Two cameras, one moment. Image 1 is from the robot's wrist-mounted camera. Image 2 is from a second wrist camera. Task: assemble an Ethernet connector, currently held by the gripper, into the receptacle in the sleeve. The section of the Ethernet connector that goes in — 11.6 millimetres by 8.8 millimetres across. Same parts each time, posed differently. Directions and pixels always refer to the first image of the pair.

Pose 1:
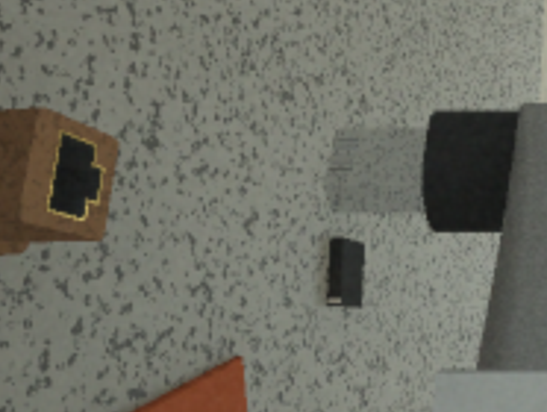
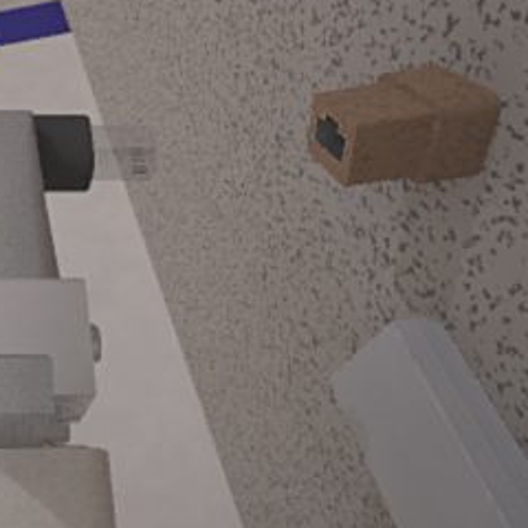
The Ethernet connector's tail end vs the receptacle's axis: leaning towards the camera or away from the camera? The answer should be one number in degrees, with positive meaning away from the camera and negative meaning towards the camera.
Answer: 10.6

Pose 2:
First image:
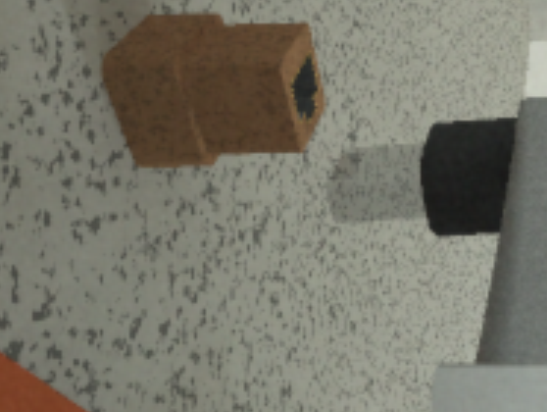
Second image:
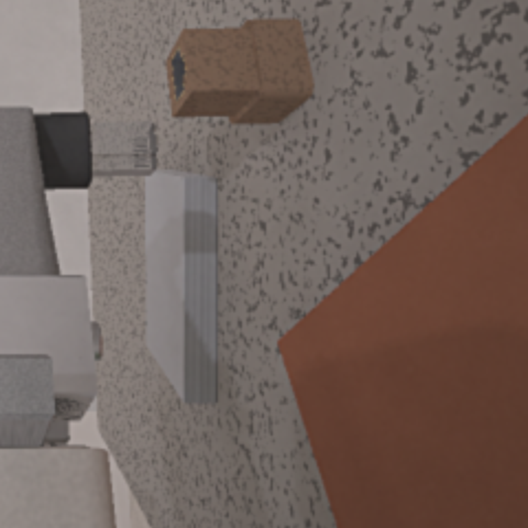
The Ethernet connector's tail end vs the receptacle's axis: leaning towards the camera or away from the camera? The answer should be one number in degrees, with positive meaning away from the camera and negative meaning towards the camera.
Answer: -1.8
